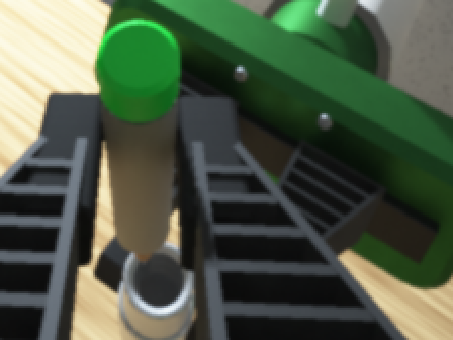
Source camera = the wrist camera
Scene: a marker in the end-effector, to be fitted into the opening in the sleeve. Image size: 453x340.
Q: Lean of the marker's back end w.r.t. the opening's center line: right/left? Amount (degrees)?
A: 1° left
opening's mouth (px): x=159, y=278
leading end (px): x=143, y=261
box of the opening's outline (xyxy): [133, 251, 184, 307]
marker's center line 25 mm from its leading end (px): x=142, y=227
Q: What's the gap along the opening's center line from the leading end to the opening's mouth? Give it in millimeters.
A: Unclear from nearly end-on: about 3 to 26 mm. A look from the side would help.
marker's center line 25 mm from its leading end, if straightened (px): x=144, y=227
